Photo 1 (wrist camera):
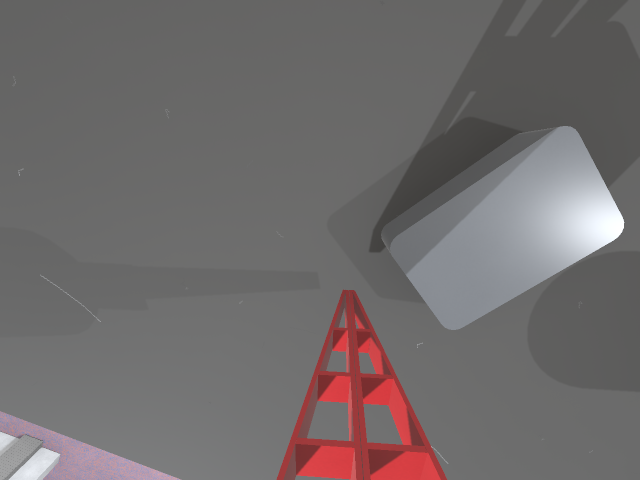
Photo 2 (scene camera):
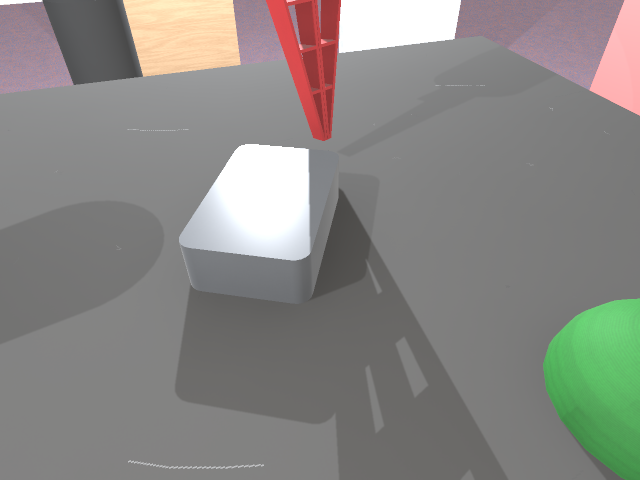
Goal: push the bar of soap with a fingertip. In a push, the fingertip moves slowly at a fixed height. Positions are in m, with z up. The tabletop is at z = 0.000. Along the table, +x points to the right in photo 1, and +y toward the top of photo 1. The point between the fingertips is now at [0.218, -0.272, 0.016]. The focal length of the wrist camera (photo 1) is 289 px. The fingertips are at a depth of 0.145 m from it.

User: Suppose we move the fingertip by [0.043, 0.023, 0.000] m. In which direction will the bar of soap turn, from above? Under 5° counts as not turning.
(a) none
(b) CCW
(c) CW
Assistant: a

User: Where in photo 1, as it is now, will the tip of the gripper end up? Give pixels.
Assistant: [441, 255]

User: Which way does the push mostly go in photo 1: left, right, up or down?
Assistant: right
